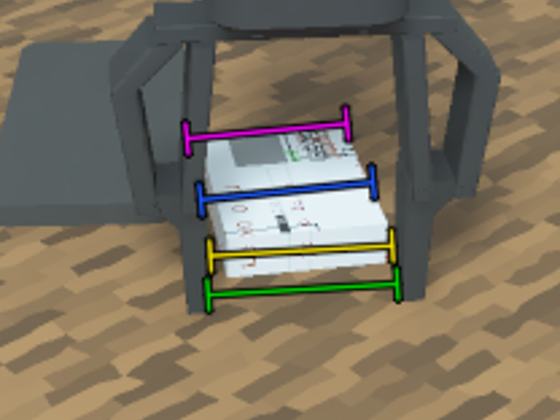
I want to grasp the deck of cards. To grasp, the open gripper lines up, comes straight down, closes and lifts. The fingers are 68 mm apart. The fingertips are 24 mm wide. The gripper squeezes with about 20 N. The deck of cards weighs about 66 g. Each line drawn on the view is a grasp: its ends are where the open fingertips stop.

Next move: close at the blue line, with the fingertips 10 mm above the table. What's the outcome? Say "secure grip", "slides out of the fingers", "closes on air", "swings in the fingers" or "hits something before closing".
secure grip
